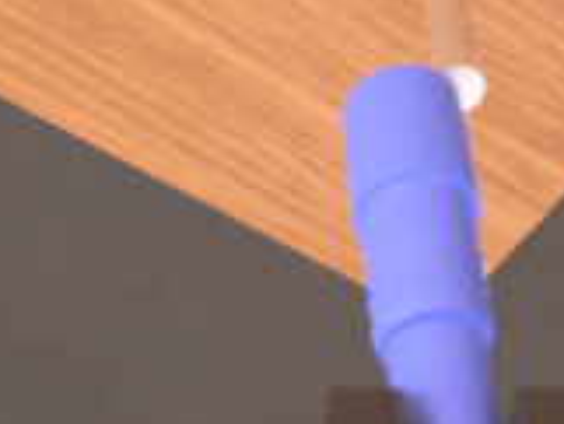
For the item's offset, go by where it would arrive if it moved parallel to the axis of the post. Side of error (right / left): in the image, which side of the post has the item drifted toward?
Left

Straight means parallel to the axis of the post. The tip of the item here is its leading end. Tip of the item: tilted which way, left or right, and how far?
2° to the left

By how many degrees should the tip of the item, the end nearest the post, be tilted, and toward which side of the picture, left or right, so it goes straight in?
2° to the right

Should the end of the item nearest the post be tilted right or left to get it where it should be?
right

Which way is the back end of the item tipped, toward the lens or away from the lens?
Away from the lens
